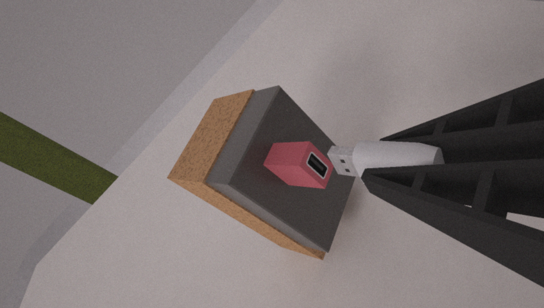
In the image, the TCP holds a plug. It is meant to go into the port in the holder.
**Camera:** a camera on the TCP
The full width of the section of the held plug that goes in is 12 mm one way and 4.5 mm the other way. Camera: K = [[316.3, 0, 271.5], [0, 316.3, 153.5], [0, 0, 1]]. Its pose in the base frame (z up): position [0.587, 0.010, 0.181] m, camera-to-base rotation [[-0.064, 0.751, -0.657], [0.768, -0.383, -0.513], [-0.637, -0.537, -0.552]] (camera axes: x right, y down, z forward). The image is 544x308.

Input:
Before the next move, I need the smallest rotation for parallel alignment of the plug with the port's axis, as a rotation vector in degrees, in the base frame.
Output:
[6, -3, 1]
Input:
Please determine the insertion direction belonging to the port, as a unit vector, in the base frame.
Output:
[-0.45, -0.89, 0.00]
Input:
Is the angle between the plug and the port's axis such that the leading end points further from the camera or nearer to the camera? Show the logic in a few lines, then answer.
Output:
If it were straight, the plug would be seen about 52° from end-on
It's seen about 57° from end-on
Its back end leans 57 - 52 = 5° further from the camera, so its leading end points nearer to the camera
Final answer: Nearer
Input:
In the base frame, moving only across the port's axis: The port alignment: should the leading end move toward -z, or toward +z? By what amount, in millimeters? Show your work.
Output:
Move toward the bottom of the picture ≈ 2.4 mm, along [0.77, -0.39, -0.51]
Move further from the camera ≈ 5.4 mm, along [-0.45, 0.23, -0.86]
z: 2.4 × -0.51 + 5.4 × -0.86 = -5.9 mm
Final answer: 5.9 mm -z
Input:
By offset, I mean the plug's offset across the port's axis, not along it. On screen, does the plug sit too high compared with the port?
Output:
Yes
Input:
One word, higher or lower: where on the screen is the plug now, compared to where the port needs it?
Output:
higher
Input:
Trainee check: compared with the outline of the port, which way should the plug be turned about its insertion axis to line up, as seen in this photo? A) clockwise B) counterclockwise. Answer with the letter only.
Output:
B
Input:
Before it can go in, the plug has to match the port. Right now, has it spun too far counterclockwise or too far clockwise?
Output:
clockwise
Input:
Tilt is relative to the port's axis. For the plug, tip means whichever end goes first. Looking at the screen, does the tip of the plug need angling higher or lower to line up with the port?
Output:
Lower
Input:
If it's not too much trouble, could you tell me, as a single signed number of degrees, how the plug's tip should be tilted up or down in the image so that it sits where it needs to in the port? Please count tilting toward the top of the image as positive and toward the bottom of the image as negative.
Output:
-4°
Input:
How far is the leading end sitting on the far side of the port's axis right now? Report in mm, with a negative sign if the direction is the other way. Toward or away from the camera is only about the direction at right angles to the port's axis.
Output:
-5.4
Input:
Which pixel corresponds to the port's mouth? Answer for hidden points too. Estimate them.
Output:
(317, 165)
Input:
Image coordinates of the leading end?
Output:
(334, 160)
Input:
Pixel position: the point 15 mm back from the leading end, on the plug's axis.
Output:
(370, 163)
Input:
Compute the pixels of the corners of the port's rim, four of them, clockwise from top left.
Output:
(311, 152), (327, 167), (323, 178), (306, 163)
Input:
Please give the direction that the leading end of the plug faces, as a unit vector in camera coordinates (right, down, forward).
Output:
[-0.72, -0.07, 0.69]
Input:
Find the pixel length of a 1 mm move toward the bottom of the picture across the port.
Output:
2.3
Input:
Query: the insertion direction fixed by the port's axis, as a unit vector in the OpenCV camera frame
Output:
[-0.66, 0.00, 0.75]
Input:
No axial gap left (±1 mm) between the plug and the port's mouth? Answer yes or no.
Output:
No
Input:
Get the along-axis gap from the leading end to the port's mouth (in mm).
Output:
13.3
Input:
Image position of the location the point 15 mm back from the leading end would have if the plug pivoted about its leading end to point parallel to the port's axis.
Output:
(368, 160)
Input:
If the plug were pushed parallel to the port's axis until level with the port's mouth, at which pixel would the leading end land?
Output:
(309, 159)
